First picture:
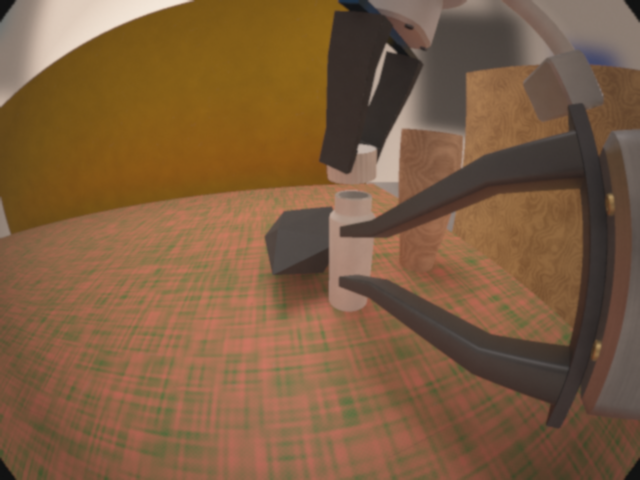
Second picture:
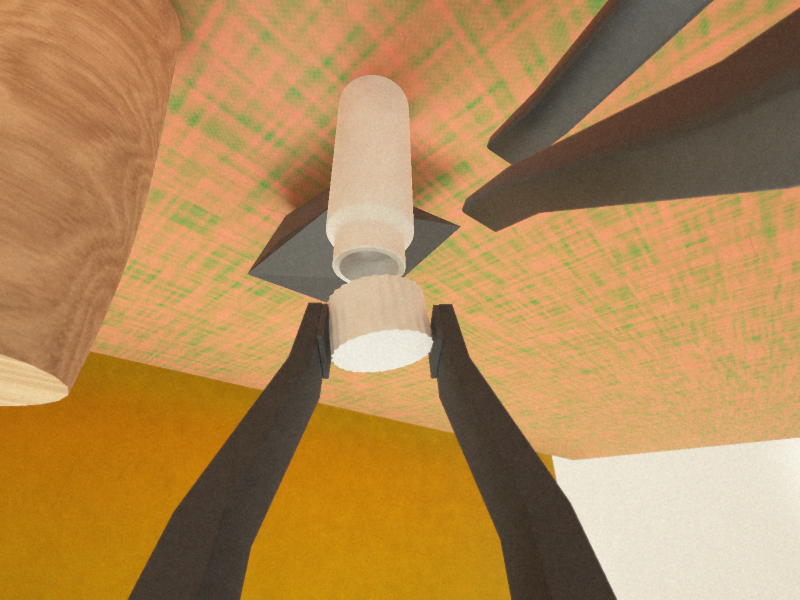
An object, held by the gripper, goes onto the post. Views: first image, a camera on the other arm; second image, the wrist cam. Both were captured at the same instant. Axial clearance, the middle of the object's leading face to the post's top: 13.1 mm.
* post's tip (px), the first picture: [353, 194]
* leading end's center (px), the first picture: [352, 176]
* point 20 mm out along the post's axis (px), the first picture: [354, 165]
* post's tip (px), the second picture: [369, 268]
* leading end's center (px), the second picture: [375, 302]
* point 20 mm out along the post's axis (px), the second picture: [367, 320]
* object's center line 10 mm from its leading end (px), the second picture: [379, 329]
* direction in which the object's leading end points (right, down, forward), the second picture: [-0.17, -0.86, 0.49]
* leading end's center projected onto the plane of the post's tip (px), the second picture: [376, 269]
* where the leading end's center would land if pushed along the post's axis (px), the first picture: [351, 195]
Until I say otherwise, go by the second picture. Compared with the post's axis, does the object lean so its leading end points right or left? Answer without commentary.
left
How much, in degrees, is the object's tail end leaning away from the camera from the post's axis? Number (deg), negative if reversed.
-1
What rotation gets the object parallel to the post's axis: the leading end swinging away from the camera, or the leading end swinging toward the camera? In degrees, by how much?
1° toward
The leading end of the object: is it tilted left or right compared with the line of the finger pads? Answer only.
left
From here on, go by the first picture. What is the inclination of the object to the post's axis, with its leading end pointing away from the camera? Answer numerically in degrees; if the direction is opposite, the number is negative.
8
